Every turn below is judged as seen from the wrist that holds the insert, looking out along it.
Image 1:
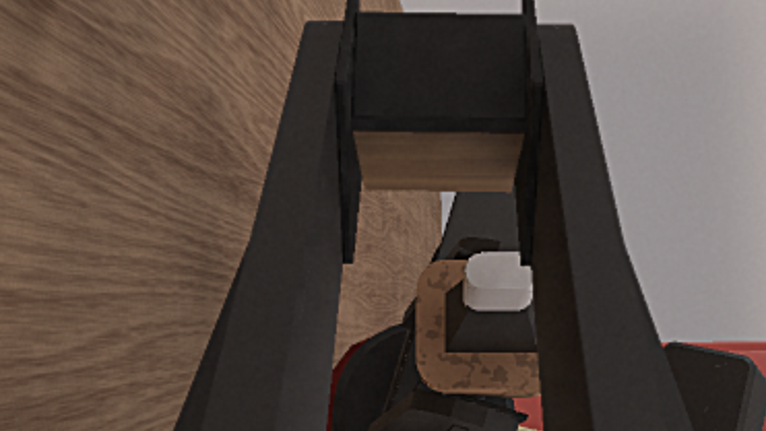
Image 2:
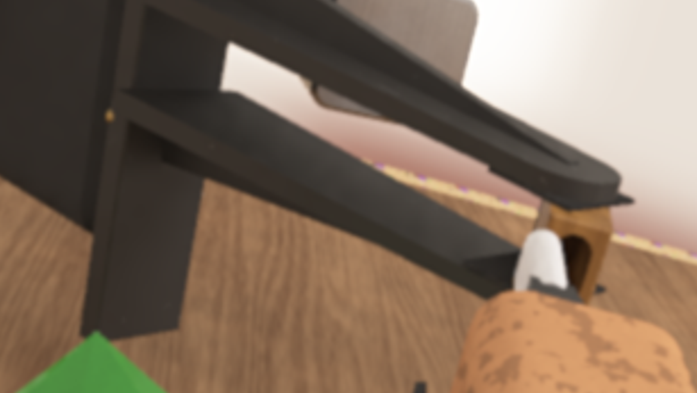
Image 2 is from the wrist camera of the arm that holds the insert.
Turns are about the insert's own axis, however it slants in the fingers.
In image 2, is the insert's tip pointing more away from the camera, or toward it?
Away
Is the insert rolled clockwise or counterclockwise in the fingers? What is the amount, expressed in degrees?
16° clockwise
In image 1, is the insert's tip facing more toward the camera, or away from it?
Toward
